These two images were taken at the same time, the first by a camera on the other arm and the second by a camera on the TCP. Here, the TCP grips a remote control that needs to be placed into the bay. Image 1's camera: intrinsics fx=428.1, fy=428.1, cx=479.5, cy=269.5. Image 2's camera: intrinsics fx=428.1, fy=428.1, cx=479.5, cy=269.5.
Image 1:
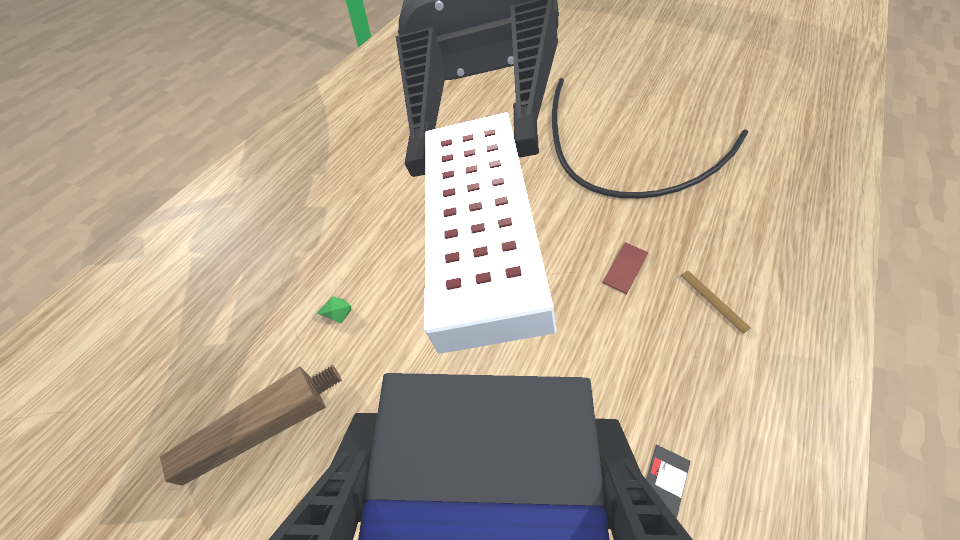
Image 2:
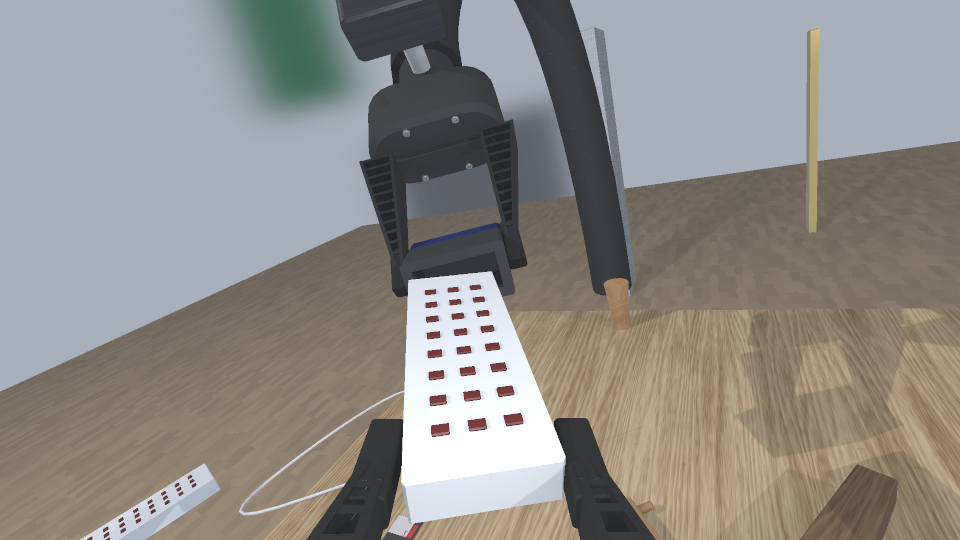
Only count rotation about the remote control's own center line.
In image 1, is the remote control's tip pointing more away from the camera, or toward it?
toward
